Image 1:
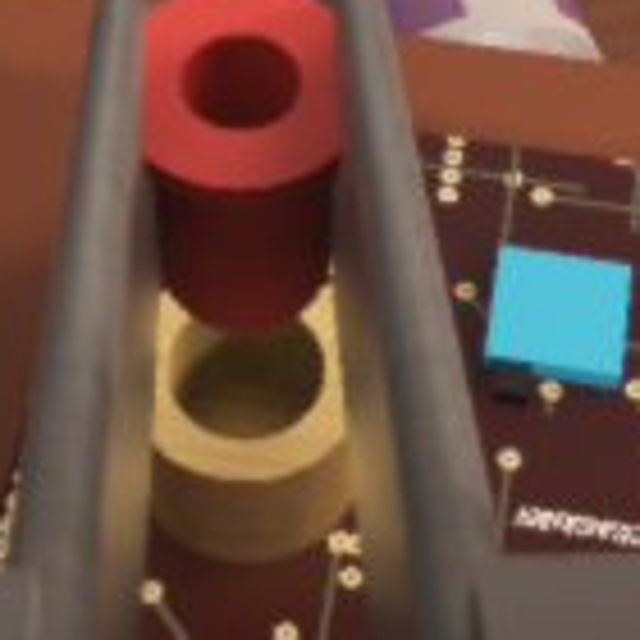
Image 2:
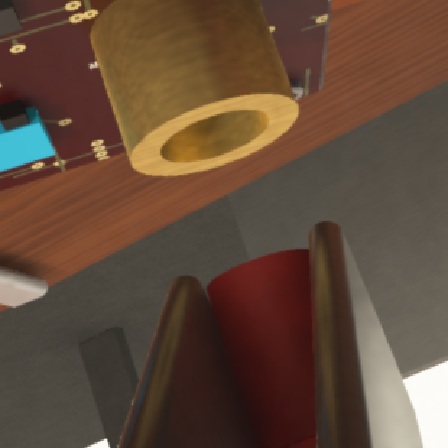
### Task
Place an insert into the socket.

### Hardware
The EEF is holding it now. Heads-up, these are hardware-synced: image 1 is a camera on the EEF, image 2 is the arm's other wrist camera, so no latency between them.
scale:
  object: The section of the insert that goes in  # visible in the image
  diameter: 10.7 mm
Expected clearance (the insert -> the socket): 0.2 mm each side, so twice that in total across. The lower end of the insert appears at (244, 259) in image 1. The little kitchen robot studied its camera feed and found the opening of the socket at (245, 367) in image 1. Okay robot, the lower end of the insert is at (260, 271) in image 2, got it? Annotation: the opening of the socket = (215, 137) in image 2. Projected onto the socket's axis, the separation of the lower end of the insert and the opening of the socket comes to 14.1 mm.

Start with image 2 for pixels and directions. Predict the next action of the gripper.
It's lined up and straight, so slide it straight in.
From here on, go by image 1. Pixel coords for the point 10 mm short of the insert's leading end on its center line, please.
(242, 170)
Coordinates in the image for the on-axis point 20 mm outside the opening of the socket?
(241, 208)
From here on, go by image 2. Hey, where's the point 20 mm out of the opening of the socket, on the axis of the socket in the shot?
(282, 330)
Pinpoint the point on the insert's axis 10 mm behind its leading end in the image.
(295, 372)
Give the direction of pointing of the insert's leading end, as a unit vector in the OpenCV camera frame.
[-0.32, -0.91, 0.25]
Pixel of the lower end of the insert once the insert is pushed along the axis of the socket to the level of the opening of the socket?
(214, 137)
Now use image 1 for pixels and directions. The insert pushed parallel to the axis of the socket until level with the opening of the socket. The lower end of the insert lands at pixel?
(247, 367)
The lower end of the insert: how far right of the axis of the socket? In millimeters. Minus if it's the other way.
0
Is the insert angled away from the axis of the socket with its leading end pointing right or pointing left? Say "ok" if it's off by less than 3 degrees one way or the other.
ok
